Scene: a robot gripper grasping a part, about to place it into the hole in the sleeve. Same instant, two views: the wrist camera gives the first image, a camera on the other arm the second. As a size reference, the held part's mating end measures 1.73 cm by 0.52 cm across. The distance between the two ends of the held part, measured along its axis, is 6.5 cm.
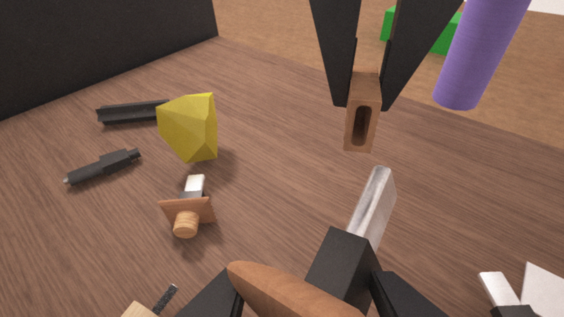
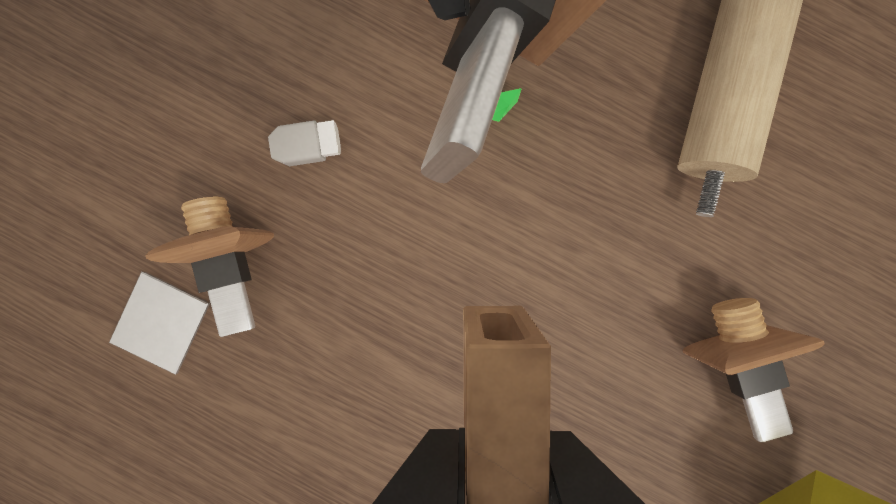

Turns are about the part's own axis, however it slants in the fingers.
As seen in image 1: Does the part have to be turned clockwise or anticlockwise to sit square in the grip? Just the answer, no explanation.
clockwise

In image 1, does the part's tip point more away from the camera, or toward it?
away
